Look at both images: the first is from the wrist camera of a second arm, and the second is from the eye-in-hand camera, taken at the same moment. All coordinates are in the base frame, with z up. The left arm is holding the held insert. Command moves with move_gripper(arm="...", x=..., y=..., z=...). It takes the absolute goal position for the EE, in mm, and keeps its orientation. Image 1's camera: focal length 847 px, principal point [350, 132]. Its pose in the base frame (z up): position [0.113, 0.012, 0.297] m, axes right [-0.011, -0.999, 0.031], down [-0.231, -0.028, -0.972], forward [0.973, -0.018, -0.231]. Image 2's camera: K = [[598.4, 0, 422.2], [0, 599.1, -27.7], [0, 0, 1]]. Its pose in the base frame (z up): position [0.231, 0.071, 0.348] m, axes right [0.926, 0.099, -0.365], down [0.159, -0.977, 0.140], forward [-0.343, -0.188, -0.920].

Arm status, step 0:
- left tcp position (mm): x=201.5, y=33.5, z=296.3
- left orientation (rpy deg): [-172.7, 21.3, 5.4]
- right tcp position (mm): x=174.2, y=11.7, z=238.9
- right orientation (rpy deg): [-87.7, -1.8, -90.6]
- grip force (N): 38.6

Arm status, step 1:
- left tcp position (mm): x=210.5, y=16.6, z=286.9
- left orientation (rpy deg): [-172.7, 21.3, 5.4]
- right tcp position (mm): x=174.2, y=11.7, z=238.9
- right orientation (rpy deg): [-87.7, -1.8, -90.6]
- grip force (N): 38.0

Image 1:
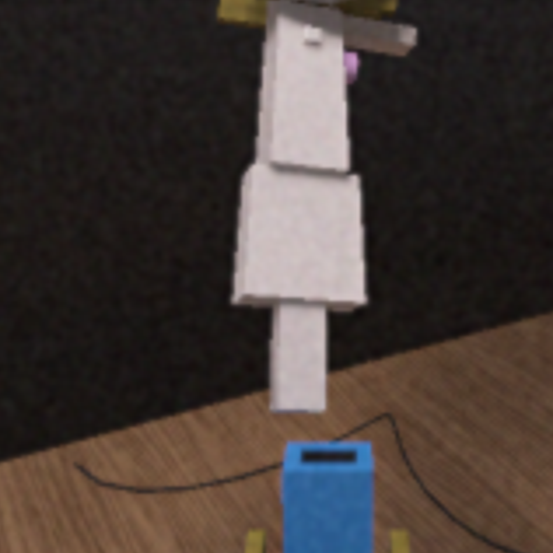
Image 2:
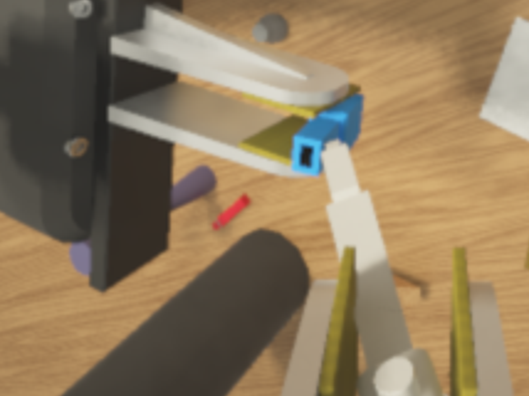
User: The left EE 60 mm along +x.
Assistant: move_gripper(arm="left", x=270.5, y=16.6, z=286.9)

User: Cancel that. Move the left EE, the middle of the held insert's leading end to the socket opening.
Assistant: move_gripper(arm="left", x=204.2, y=13.7, z=286.6)

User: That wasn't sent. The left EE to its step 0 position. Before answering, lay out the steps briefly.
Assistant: Now at x=210.5, y=16.6, z=286.9
Move by x=-9.0, y=16.9, z=9.4
x: 210.5 - 9.0 = 201.5
y: 16.6 + 16.9 = 33.5
z: 286.9 + 9.4 = 296.3
=> move_gripper(arm="left", x=201.5, y=33.5, z=296.3)
